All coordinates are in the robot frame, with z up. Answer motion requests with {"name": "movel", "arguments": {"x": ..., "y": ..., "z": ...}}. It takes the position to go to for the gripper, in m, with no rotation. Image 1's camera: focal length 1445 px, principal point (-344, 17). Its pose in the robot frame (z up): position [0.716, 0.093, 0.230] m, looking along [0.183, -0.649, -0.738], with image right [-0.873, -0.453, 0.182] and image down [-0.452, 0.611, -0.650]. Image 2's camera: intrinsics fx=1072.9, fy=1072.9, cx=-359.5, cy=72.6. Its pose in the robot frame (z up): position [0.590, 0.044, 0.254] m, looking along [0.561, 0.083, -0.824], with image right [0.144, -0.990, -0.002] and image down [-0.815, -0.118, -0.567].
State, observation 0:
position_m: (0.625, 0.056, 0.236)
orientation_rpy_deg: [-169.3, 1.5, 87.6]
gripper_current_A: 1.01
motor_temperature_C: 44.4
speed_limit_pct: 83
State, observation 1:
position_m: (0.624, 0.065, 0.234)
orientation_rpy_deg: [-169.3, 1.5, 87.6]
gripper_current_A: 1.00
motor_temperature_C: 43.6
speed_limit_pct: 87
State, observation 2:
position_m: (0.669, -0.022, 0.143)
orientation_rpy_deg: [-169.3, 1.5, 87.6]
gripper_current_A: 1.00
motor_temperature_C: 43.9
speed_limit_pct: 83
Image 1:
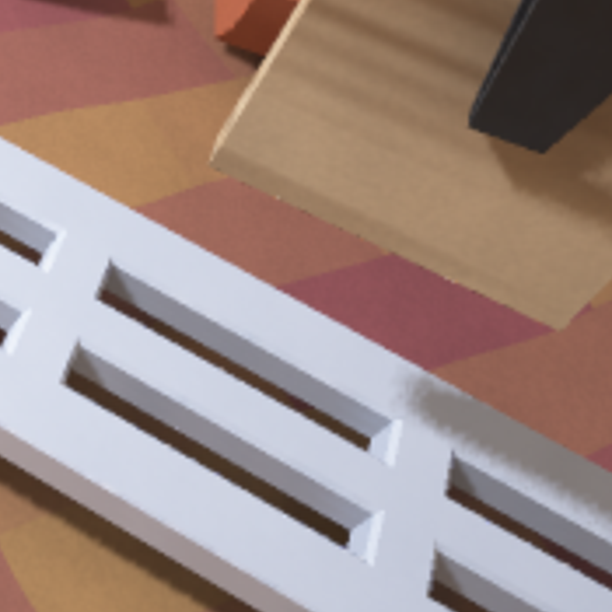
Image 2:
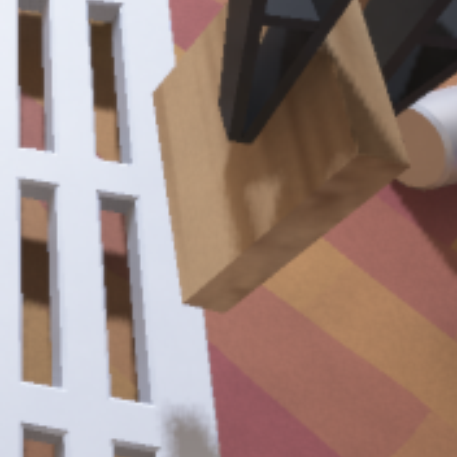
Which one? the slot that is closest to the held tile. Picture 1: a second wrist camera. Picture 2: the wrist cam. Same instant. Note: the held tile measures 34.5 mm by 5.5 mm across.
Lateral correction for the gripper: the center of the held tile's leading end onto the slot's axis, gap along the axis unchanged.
{"name": "movel", "arguments": {"x": 0.668, "y": -0.025, "z": 0.143}}
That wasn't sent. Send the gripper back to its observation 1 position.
{"name": "movel", "arguments": {"x": 0.624, "y": 0.065, "z": 0.234}}
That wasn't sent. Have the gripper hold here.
{"name": "movel", "arguments": {"x": 0.669, "y": -0.022, "z": 0.143}}
